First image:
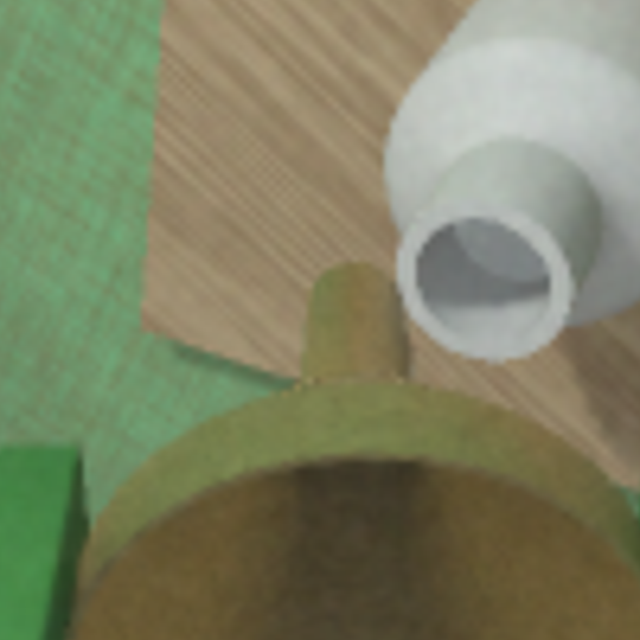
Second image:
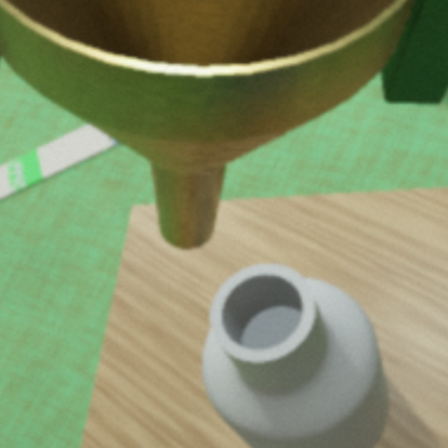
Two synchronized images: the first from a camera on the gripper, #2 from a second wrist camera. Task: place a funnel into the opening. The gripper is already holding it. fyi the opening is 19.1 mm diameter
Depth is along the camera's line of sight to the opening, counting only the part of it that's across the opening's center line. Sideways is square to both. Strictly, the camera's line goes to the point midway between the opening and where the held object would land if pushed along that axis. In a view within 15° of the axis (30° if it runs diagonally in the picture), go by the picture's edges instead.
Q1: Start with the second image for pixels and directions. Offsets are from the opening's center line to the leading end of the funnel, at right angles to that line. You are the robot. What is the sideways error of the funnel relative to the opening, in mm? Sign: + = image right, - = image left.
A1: -5 mm

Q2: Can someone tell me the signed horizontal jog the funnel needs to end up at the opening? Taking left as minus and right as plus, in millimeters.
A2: +5 mm

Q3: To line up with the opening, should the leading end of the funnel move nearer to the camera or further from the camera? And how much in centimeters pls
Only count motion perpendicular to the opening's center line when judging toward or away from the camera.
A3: 1.2 cm nearer

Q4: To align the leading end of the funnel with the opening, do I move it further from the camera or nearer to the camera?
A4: nearer

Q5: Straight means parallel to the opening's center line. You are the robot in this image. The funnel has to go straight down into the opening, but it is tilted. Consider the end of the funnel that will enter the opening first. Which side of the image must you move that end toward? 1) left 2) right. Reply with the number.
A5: 2

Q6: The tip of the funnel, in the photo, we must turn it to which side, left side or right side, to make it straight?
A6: right
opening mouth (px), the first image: (482, 282)
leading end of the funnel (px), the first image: (355, 303)
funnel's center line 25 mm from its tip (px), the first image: (359, 420)
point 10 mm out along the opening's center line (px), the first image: (461, 319)
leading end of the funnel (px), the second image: (186, 225)
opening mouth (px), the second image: (261, 311)
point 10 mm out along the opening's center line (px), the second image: (250, 291)
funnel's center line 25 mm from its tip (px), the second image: (189, 146)
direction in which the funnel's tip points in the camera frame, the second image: [-0.04, 0.45, 0.89]
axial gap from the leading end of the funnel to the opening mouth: 2.5 cm
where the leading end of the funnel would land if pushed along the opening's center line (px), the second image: (221, 281)
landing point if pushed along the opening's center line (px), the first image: (417, 210)
